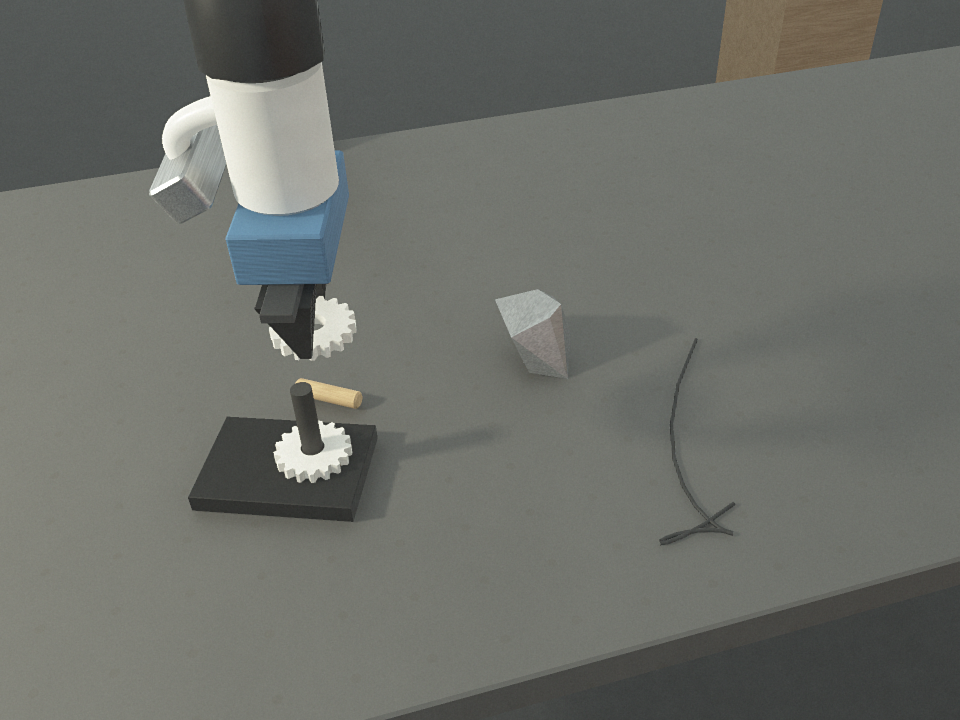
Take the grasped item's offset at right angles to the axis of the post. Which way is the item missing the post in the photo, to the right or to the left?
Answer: It's missing it to the right.
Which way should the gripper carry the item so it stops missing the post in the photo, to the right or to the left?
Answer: It should carry it to the left.
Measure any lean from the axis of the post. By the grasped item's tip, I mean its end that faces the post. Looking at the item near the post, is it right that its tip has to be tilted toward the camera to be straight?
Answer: Yes
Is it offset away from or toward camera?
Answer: Toward
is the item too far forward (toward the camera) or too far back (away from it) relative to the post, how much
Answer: too far forward, 4.0 mm
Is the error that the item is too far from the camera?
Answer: No
